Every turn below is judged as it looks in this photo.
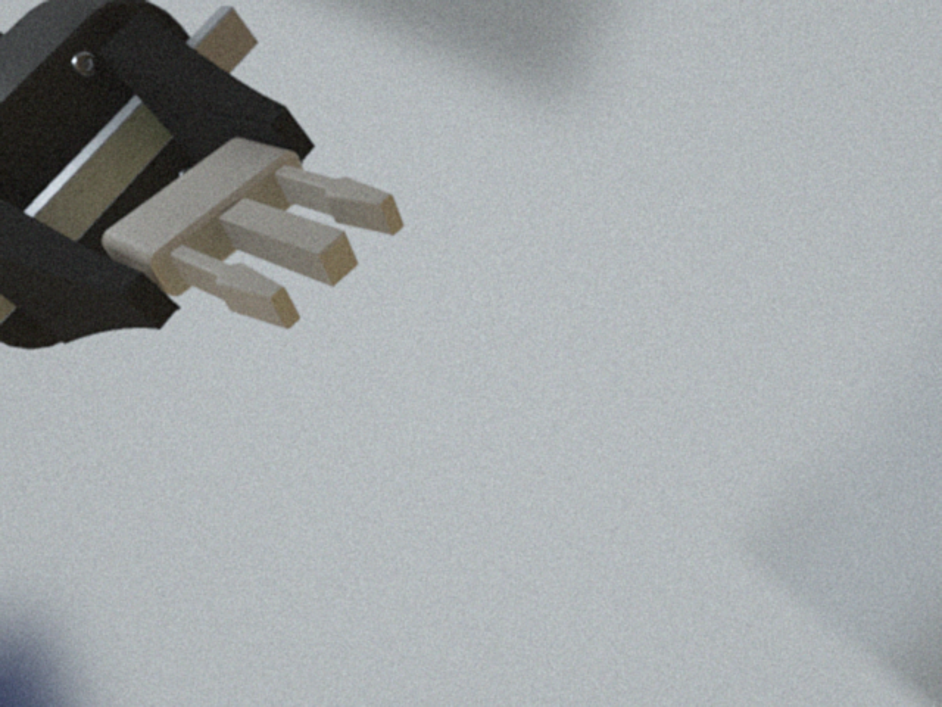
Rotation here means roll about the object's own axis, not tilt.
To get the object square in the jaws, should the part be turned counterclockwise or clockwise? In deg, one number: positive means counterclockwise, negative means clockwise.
12
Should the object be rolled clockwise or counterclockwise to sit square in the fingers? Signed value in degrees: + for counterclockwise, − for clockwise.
12
